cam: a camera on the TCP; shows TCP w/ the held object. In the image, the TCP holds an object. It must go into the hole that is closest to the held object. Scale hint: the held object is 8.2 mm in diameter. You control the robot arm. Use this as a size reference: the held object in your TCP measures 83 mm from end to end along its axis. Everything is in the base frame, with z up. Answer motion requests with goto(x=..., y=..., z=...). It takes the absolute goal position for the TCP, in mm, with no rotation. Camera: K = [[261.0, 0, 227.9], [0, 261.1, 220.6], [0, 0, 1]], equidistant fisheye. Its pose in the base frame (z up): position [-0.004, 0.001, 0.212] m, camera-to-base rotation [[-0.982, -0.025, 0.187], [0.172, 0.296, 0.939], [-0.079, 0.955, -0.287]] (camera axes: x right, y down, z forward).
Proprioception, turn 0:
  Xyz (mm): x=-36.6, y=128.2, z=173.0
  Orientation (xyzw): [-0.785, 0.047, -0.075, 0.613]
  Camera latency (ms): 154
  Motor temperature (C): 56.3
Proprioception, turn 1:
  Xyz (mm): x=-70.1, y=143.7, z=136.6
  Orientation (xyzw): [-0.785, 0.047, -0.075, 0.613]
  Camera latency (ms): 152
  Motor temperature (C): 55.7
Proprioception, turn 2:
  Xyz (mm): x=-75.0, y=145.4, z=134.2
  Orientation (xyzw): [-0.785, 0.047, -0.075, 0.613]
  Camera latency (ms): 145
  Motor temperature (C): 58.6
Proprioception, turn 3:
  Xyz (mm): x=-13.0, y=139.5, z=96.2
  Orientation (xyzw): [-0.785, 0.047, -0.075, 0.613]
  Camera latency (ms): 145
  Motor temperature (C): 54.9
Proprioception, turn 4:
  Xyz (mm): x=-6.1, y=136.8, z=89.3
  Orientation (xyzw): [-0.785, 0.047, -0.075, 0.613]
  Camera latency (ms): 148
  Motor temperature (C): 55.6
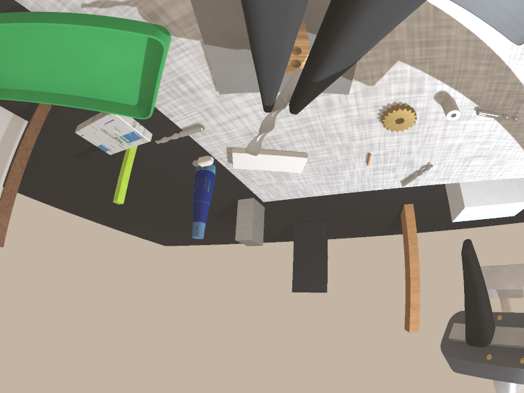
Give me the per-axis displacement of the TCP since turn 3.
x=6.9, y=-2.7, z=-6.9
